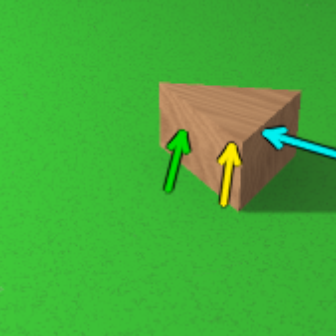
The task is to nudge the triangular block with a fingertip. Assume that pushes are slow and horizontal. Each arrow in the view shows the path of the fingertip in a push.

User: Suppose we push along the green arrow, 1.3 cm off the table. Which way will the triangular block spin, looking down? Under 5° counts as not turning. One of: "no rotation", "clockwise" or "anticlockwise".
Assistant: clockwise
